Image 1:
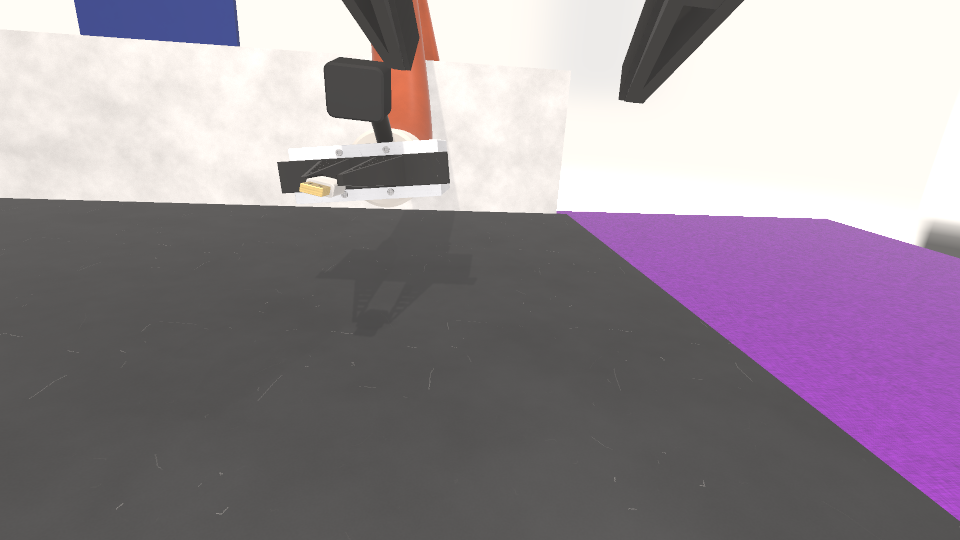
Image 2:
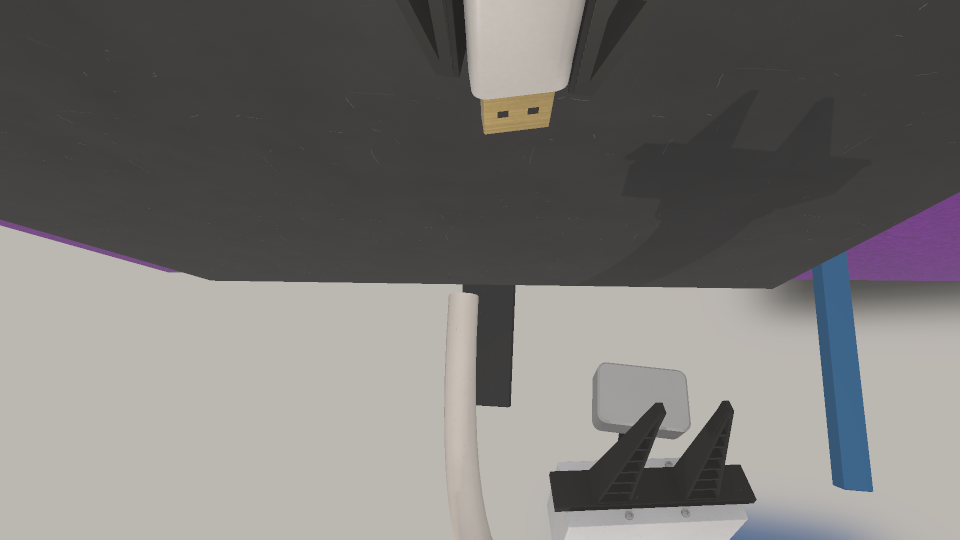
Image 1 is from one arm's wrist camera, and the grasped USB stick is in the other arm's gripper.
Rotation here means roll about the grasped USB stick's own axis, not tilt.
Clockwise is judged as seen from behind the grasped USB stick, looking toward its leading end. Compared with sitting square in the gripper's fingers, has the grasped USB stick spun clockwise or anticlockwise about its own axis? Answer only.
Anticlockwise
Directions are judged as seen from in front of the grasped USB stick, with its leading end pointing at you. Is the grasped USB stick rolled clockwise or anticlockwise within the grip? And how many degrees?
17° clockwise
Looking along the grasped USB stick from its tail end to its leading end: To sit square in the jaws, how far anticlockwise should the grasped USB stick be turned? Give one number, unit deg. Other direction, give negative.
-17
